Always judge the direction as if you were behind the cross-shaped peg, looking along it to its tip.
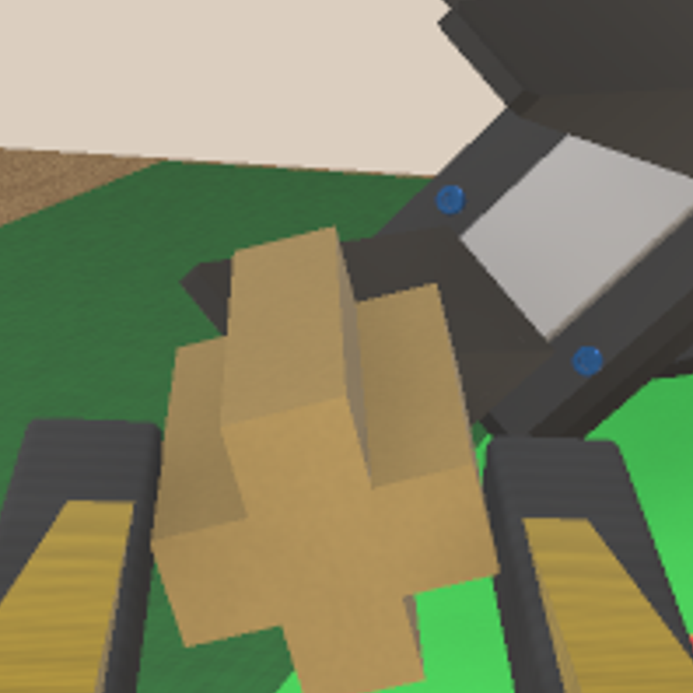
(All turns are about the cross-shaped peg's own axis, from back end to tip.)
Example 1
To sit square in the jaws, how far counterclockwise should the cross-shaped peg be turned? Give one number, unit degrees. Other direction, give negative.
-17
